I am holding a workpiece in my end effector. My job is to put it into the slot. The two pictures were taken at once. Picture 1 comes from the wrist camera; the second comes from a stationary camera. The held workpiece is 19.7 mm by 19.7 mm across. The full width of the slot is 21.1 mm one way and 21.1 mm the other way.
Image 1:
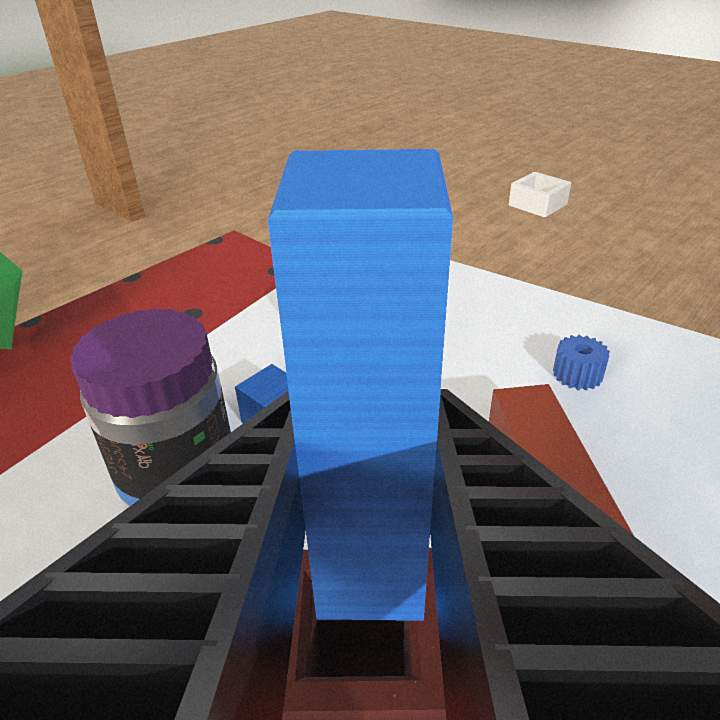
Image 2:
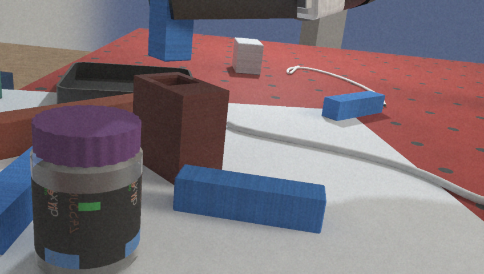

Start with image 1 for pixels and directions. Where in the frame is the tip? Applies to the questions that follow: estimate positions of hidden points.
(370, 574)
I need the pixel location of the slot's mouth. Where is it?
(358, 620)
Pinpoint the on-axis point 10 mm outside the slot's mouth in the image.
(357, 593)
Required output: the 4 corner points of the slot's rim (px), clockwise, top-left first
(310, 576), (406, 574), (412, 671), (304, 673)
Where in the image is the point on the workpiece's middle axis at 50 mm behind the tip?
(366, 379)
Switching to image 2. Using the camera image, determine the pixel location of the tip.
(169, 58)
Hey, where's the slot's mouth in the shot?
(173, 79)
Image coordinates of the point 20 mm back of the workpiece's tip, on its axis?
(171, 26)
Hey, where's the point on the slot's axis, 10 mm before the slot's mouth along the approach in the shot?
(174, 64)
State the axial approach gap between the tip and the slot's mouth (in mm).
13 mm
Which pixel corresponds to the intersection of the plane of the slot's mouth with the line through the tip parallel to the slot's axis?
(168, 79)
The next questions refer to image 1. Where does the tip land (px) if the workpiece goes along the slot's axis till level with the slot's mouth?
(371, 611)
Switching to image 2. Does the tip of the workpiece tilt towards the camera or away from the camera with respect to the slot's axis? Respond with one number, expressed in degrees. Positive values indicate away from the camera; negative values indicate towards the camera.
0
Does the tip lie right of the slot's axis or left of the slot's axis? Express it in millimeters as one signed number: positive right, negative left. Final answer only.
-3
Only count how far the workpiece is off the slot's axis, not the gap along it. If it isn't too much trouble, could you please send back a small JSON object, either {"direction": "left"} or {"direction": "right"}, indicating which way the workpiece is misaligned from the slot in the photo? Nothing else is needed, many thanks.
{"direction": "left"}
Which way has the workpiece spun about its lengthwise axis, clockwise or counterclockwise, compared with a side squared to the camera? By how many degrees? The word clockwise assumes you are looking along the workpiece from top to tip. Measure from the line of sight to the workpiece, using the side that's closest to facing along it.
Counterclockwise, 33°
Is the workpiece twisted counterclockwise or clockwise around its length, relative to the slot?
Clockwise
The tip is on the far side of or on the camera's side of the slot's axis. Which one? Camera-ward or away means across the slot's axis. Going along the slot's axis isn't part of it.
Far side
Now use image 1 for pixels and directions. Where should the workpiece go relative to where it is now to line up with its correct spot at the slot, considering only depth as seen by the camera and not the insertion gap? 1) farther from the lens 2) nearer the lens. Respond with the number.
2
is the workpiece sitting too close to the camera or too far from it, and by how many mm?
too far from the camera, 2 mm
